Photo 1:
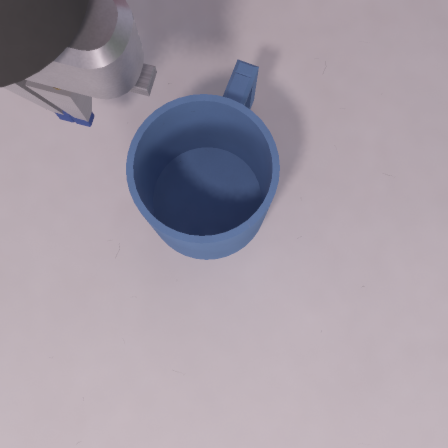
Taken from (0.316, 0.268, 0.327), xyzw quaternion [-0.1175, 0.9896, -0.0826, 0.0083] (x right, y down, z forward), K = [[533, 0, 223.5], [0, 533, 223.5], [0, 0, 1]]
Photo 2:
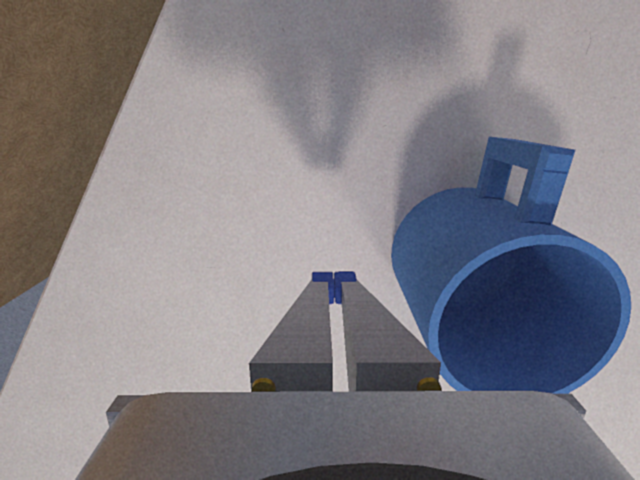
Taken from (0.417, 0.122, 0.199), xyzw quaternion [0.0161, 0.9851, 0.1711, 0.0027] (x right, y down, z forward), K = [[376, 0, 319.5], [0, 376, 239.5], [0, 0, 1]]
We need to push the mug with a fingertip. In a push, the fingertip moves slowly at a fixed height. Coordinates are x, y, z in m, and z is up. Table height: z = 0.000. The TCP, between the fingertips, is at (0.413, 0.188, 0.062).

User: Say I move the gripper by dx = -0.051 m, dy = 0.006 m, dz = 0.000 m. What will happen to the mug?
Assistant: It slides along with almost no turn.
